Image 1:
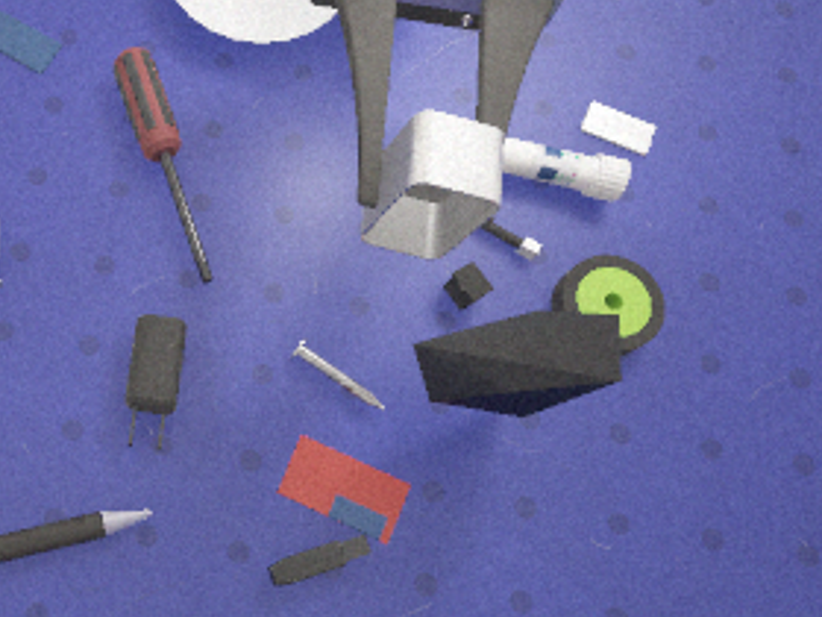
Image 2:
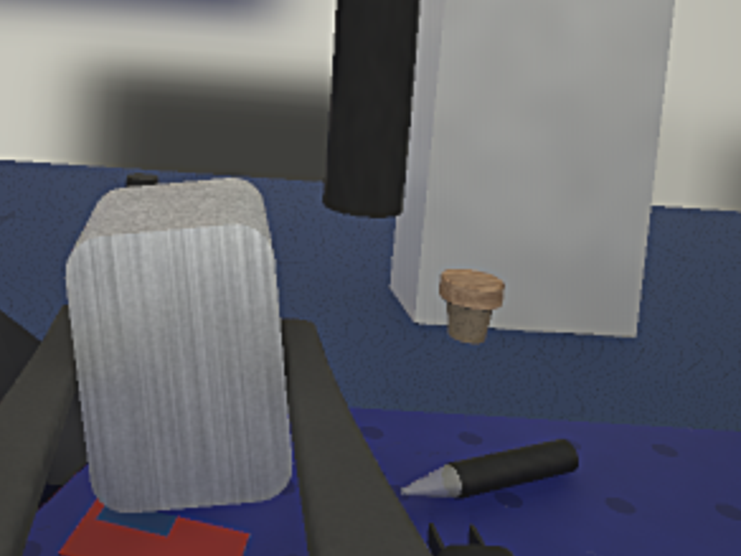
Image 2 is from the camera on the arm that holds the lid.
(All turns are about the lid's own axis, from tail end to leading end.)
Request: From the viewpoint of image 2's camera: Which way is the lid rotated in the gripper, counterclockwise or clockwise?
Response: Counterclockwise

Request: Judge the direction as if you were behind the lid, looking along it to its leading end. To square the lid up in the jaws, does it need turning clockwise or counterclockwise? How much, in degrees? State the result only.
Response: Clockwise, 10°
